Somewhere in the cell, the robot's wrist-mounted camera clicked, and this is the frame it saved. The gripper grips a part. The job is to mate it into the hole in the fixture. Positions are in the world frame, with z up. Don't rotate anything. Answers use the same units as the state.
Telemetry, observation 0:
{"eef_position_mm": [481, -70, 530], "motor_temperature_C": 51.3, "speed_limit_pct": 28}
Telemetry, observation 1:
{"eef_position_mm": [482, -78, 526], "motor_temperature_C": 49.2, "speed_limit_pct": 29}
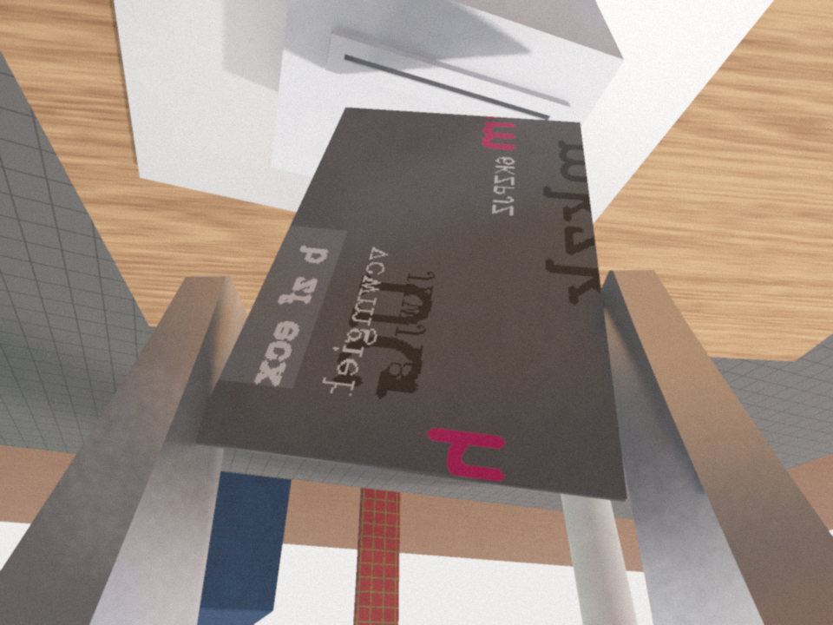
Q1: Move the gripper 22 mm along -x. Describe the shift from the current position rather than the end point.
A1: [-22, 0, 0]
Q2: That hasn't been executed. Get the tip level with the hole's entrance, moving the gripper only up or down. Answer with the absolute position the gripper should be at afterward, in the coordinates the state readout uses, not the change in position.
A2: [482, -78, 512]
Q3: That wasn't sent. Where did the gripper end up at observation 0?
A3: [481, -70, 530]
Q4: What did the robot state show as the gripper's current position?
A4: [482, -78, 526]
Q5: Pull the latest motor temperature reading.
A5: 49.2 C
